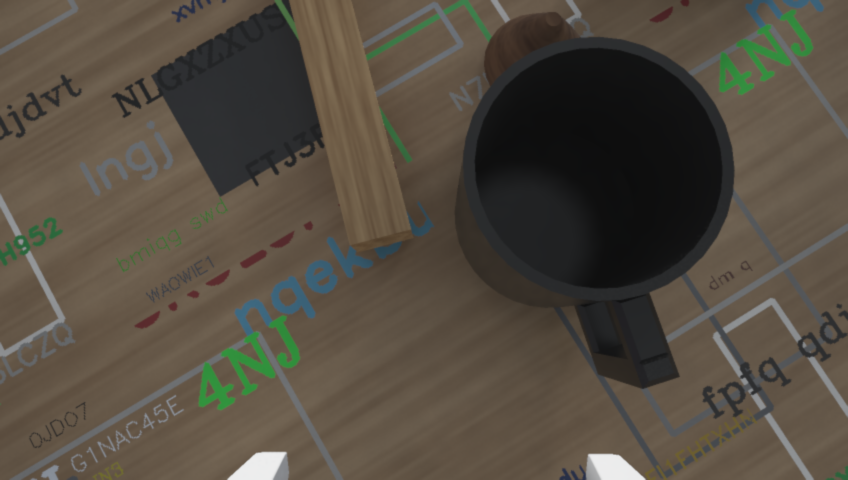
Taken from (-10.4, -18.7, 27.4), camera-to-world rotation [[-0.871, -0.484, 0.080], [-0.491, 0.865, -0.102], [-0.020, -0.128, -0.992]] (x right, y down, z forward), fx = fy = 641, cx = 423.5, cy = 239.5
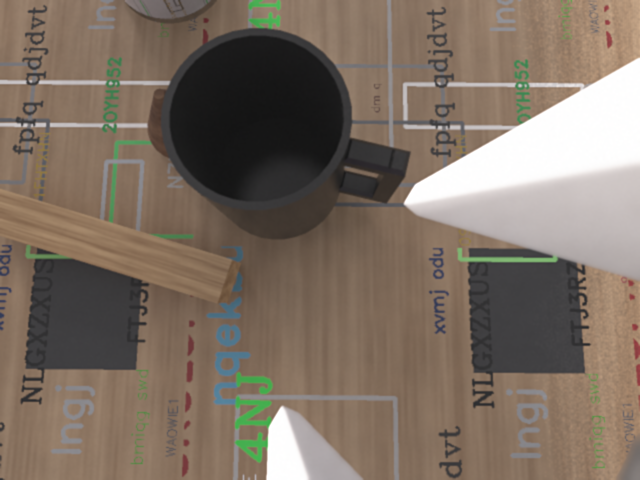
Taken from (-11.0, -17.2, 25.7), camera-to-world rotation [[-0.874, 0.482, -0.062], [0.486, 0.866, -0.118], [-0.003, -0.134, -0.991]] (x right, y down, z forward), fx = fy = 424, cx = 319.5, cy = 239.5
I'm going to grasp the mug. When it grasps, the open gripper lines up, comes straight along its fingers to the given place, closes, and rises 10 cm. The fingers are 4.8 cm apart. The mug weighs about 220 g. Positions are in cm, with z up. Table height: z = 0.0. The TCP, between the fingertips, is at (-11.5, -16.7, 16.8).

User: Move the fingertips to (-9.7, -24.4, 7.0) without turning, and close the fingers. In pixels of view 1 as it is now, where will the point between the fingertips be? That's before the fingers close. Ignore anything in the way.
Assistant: (504, 157)

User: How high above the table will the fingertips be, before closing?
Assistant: 7.0 cm

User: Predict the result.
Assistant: It's held firmly, and lifts cleanly.

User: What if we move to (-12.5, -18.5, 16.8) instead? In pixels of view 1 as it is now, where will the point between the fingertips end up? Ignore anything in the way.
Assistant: (544, 394)

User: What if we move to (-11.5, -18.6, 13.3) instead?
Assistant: (480, 348)

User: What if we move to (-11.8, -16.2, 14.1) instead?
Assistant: (435, 465)

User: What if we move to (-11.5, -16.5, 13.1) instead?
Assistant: (432, 434)

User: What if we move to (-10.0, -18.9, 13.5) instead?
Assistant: (425, 303)
